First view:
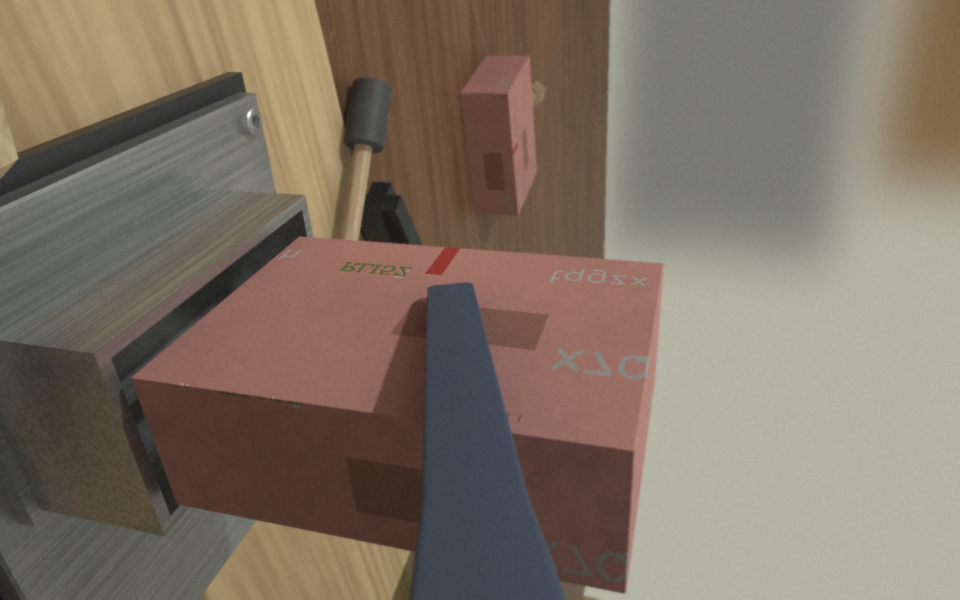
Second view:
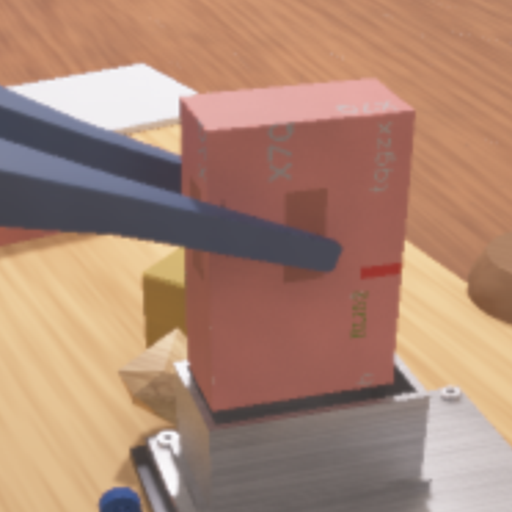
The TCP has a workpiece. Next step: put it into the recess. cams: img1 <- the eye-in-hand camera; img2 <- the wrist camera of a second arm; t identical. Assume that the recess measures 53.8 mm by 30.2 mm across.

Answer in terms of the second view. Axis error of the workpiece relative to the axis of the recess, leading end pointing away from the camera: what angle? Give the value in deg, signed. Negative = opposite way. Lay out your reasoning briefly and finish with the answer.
If it were straight, the workpiece would be seen about 60° from end-on
It's seen about 60° from end-on
Its back end leans 60 - 60 = 0°
=> 0

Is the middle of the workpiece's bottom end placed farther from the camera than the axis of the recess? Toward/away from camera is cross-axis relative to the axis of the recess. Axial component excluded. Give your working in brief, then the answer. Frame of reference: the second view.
The second view: leading end at (289, 373), recess at (299, 379)
The first view: leading end at (244, 355), recess at (243, 344)
Let g be the gap along the axis, d the offset away from the second view's camera, and s the offset to the right in the second view
s ≈ -2.8 mm
In the second view it looks 1.2 mm out along the axis: 0.86 g + 0.5 d = 1.2
In the first view it looks 1.8 mm across the axis (down is positive): -0.95 d - 0.3 s = 1.8
Solving: g = 2.0 mm, d = -1.0 mm
=> no

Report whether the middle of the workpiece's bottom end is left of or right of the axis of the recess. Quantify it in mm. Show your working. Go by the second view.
Leading end at (289, 373), recess at (299, 379)
Gap along the axis ≈ 2.0 mm
Pushed straight in, it lands at (289, 380)
Its miss has a component of 10.9 px left
Scale that way ≈ 3.86 px/mm
Offset = 10.9 / 3.86 = 2.8 mm
=> left, 2.8 mm
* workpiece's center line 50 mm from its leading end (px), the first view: (522, 391)
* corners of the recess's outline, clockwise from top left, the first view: (111, 358), (302, 209), (326, 336), (170, 515)
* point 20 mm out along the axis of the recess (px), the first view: (344, 357)
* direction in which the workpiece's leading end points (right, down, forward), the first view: [-0.96, -0.09, 0.27]
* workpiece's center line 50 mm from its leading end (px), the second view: (293, 185)
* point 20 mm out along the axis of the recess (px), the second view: (302, 308)
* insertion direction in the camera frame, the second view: [-0.01, 0.80, 0.60]
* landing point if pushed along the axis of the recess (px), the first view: (234, 354)
